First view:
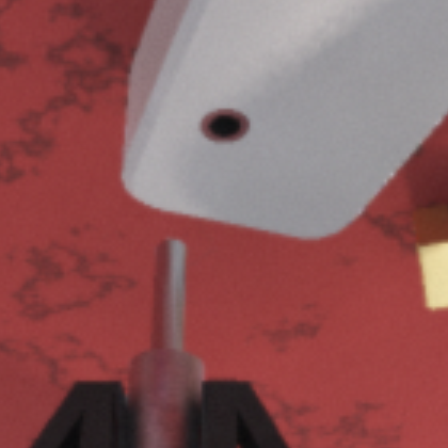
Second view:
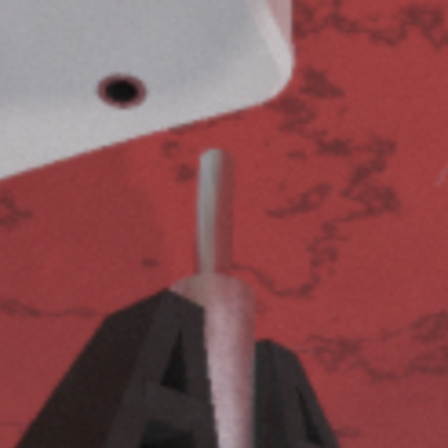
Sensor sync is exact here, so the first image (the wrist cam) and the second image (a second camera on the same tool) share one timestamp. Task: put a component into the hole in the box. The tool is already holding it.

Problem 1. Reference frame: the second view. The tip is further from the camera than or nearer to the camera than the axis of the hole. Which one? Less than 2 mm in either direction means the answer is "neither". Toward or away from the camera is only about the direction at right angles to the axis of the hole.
Nearer
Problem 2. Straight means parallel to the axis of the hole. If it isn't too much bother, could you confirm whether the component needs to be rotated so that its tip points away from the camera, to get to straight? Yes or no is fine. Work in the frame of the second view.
Yes
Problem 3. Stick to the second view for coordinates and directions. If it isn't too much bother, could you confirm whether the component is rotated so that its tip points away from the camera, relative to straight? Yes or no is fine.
No
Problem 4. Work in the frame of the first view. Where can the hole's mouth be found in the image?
x=224, y=126
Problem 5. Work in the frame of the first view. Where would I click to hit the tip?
x=171, y=245
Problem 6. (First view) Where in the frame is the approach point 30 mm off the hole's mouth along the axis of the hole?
x=231, y=326
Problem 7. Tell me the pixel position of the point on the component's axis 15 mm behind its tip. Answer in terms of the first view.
x=167, y=344
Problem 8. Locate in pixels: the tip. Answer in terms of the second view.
x=217, y=156
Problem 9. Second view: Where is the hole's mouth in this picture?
x=121, y=91
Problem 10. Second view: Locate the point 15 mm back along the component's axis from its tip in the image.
x=213, y=269
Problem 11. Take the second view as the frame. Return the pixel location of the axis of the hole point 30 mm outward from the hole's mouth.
x=95, y=300
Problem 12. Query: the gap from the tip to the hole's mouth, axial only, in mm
11.8
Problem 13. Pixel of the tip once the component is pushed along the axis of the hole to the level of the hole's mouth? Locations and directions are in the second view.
x=221, y=82
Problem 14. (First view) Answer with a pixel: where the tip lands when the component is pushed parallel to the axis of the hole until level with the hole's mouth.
x=172, y=177
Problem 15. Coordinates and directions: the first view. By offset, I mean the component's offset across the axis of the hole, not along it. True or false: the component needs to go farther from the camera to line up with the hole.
False
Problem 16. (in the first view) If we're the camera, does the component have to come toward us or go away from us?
toward us
